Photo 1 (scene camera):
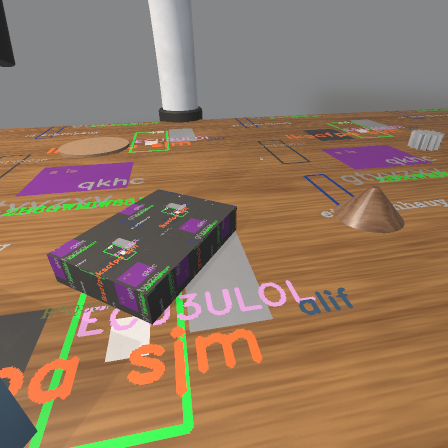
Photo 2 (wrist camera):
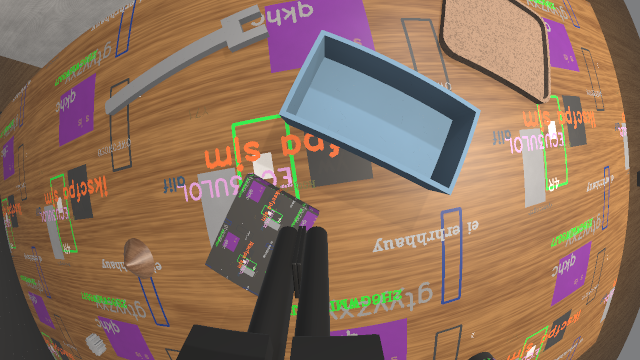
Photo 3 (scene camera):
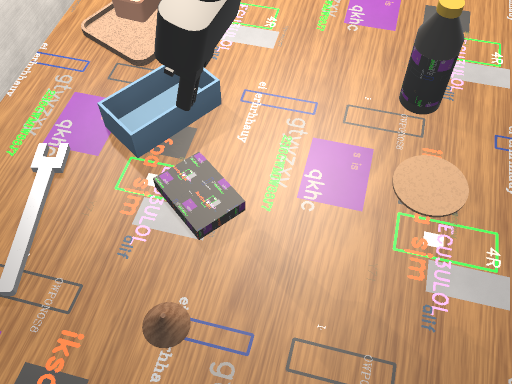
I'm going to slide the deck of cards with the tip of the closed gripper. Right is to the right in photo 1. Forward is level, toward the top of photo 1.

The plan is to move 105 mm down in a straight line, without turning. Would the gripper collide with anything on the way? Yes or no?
Yes
